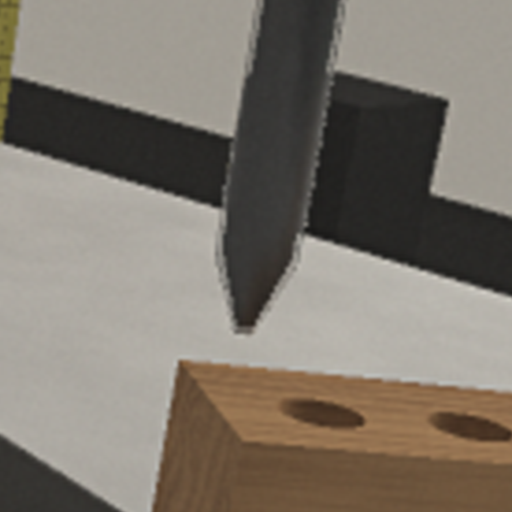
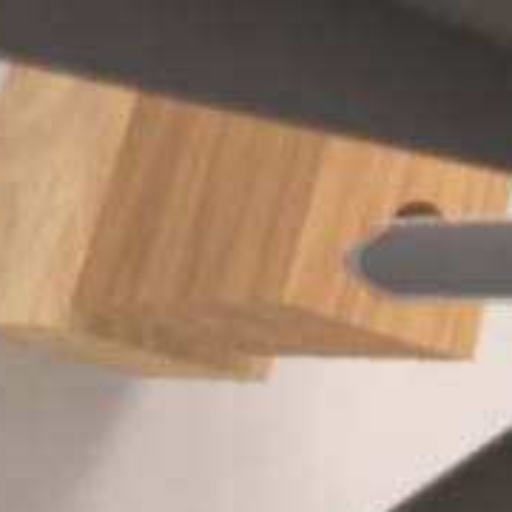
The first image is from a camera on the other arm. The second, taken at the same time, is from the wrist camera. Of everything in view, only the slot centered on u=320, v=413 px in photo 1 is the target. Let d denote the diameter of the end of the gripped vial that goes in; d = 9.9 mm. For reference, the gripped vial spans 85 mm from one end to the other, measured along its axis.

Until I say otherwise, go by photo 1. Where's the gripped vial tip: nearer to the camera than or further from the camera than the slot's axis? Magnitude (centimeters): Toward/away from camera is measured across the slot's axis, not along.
Further, 0.98 cm
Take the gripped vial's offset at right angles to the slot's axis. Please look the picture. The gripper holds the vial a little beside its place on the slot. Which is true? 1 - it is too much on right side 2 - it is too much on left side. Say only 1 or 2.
2
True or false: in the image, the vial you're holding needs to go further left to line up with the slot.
False
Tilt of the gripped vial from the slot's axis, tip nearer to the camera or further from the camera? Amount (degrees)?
Further, 1°
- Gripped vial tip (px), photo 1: (243, 332)
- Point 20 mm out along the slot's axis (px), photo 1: (355, 242)
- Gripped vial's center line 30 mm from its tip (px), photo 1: (288, 75)
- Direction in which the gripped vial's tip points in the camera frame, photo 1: [-0.15, 0.91, 0.39]
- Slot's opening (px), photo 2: (419, 241)
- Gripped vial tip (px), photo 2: (349, 262)
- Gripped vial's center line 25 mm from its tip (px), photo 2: (485, 260)
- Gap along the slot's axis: 0.52 cm
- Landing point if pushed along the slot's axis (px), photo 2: (324, 263)
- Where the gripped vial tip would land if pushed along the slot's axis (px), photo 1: (235, 374)
